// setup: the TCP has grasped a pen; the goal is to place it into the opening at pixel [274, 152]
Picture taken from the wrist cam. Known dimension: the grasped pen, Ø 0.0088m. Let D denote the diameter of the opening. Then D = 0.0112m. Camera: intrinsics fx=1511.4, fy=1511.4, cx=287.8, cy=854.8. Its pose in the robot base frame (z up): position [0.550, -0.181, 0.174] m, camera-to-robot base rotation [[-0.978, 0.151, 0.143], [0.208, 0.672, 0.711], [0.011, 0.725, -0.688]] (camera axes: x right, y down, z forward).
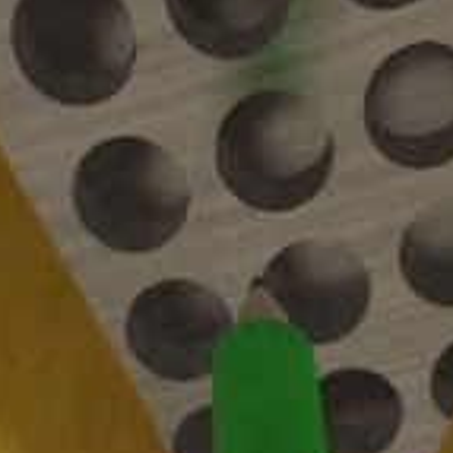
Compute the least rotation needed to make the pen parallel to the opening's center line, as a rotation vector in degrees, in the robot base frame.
[-1, 2, 0]
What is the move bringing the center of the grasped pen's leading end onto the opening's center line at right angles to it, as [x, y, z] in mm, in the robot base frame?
[-3.2, -7.2, 0.0]
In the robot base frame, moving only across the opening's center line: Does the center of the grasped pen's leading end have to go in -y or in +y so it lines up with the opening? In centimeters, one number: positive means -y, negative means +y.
0.72
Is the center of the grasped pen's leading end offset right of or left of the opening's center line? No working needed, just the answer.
left
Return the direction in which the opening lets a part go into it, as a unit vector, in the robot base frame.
[0.00, 0.00, -1.00]
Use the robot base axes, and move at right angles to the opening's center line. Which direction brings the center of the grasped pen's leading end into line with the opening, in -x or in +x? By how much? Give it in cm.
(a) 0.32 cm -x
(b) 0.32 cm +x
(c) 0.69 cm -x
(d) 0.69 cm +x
a
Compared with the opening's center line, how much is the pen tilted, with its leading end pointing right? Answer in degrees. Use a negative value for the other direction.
-2
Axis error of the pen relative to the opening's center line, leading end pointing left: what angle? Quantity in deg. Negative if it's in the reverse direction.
2
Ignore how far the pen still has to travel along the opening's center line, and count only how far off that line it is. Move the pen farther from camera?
No
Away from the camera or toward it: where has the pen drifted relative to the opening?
Away from it
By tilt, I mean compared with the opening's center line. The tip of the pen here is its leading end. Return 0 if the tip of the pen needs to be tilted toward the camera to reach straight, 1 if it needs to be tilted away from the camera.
0
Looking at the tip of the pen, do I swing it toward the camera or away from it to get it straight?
Toward
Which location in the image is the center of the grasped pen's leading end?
(257, 280)
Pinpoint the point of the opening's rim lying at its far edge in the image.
(274, 212)
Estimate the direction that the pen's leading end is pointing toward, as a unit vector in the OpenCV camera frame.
[-0.05, -0.70, 0.71]
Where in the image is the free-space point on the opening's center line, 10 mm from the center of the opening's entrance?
(275, 198)
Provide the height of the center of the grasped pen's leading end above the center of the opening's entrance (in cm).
0.97
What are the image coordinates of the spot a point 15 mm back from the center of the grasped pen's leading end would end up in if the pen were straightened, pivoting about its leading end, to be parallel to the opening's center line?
(256, 361)
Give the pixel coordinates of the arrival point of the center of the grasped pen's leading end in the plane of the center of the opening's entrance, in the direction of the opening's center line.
(257, 234)
